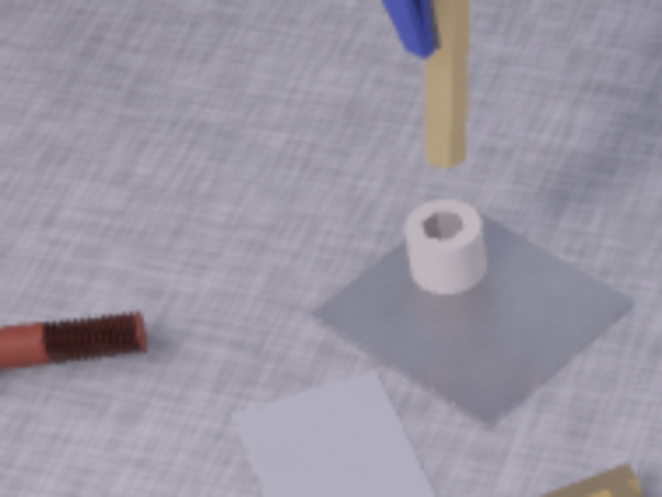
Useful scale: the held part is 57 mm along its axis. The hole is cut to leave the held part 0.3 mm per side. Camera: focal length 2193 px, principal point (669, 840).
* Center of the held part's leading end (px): (444, 158)
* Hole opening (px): (442, 225)
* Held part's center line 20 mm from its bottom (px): (445, 79)
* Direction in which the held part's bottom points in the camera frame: [-0.10, 0.61, 0.78]
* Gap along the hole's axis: 21 mm
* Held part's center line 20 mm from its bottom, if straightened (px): (433, 84)
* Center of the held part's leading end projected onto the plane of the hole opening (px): (454, 230)
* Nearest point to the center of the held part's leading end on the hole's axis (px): (432, 153)

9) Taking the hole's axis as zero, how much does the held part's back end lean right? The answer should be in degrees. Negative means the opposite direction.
7.9

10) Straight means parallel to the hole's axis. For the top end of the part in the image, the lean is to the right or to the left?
right

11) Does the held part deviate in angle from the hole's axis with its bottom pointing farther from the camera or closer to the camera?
Closer

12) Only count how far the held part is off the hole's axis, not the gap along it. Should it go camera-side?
No.

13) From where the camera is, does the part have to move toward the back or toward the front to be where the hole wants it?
back

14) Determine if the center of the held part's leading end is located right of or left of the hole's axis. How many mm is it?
3 mm right

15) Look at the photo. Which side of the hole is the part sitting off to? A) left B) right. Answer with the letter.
B

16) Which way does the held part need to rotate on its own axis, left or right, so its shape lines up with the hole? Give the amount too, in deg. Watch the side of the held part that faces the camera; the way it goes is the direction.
Can't tell exactly from this view: probably between 21.0° left and 8.0° right. I'd look again from closer, or from another side.
